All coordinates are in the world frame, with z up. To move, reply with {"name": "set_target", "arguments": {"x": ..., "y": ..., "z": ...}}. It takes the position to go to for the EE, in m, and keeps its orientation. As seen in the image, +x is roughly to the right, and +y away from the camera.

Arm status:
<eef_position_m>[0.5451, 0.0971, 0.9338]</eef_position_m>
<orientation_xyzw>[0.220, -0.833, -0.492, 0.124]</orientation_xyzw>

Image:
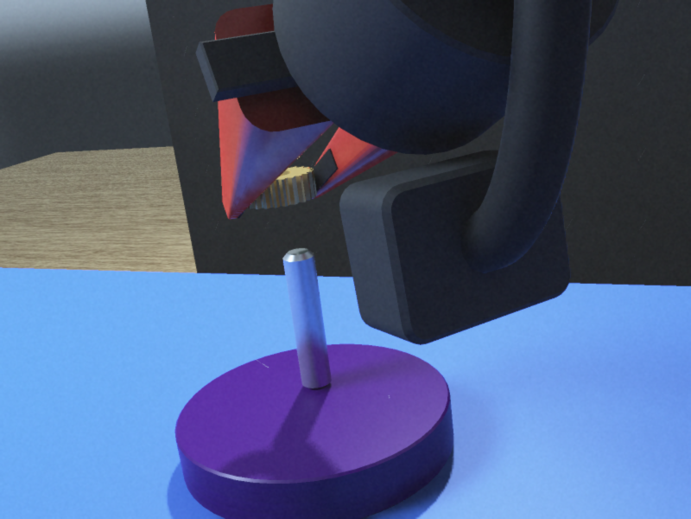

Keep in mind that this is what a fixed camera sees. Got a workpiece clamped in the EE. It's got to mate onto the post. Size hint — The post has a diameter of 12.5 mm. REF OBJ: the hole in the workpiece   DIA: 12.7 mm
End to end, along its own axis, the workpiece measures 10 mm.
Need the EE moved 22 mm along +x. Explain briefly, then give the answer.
Now at [0.5451, 0.0971, 0.9338]
Move by [0.0220, 0.0000, 0.0000]
x: 0.5451 + 0.0220 = 0.5671
y: 0.0971 + 0.0000 = 0.0971
z: 0.9338 + 0.0000 = 0.9338
Answer: {"name": "set_target", "arguments": {"x": 0.5671, "y": 0.0971, "z": 0.9338}}
